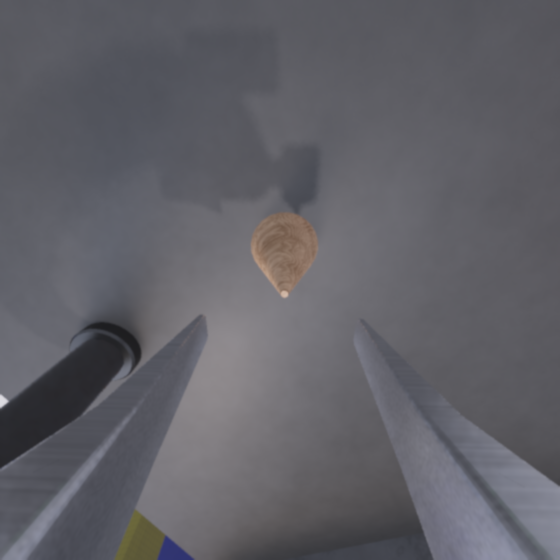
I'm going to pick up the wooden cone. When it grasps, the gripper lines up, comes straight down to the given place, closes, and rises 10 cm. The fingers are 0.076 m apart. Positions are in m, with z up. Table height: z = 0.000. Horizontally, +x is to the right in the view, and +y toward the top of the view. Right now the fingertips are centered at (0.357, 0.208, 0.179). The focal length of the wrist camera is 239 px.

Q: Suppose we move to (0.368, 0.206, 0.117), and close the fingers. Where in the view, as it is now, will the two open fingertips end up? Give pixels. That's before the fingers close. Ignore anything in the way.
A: (247, 282) and (347, 284)

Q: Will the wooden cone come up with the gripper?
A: Yes
